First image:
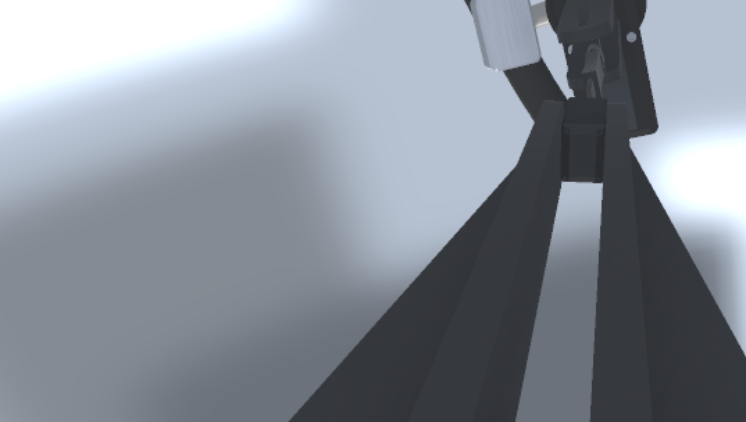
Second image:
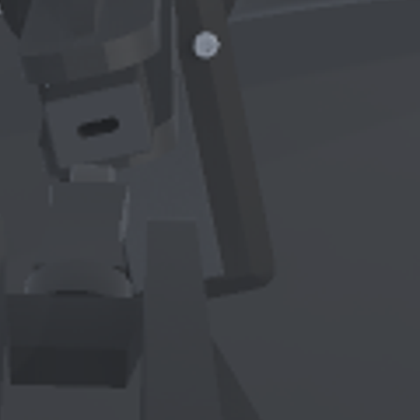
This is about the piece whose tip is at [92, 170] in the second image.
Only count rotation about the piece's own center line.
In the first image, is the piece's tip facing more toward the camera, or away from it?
toward
